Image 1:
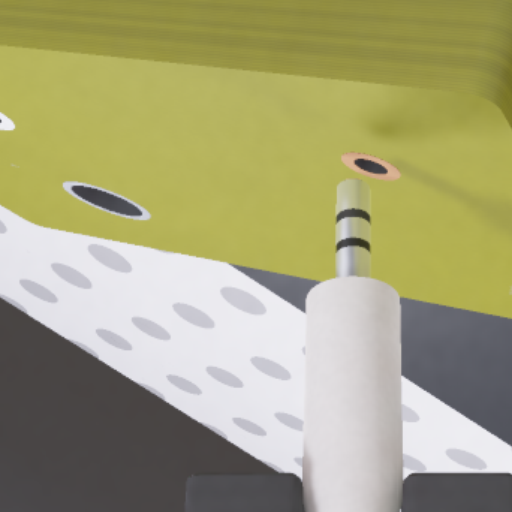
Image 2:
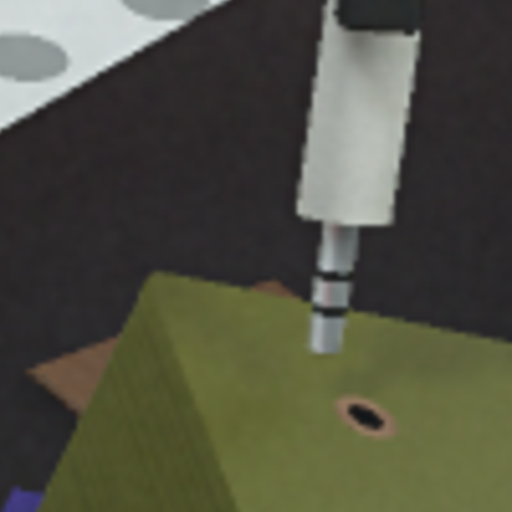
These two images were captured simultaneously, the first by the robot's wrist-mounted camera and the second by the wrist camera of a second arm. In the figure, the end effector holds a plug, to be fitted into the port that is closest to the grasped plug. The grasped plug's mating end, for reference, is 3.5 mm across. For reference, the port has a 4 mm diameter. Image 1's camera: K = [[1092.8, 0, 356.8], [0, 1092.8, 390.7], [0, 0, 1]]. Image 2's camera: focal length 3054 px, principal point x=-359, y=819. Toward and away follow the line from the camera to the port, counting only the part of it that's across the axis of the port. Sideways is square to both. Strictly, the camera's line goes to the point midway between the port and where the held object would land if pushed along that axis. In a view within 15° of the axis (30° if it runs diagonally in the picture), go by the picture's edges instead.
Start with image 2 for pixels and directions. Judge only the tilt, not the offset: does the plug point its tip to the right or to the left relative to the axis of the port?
Right

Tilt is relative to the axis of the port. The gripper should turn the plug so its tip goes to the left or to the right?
So the tip goes to the left.

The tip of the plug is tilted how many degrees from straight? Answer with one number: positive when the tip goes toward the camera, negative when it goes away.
+15°

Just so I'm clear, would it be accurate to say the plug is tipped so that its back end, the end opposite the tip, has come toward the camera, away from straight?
No
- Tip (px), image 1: x=353, y=184
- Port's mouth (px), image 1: x=370, y=166
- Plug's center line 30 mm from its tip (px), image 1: x=352, y=450
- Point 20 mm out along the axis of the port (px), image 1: x=317, y=334
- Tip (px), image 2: x=322, y=354
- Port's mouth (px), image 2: x=365, y=417
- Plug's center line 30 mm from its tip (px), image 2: x=368, y=53
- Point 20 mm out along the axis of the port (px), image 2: x=455, y=256
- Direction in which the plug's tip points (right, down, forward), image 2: [-0.07, 0.93, 0.37]
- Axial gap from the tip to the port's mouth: 5 mm
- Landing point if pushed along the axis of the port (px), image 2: x=301, y=392
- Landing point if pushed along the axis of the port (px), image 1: x=367, y=141

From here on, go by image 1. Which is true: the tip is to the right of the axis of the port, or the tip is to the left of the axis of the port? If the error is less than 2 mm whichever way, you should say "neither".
neither

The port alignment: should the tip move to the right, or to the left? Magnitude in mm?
Right, 1 mm

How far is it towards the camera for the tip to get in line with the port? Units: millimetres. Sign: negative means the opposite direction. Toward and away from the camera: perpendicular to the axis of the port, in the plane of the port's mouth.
-7

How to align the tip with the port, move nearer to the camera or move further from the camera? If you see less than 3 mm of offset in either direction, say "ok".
Further
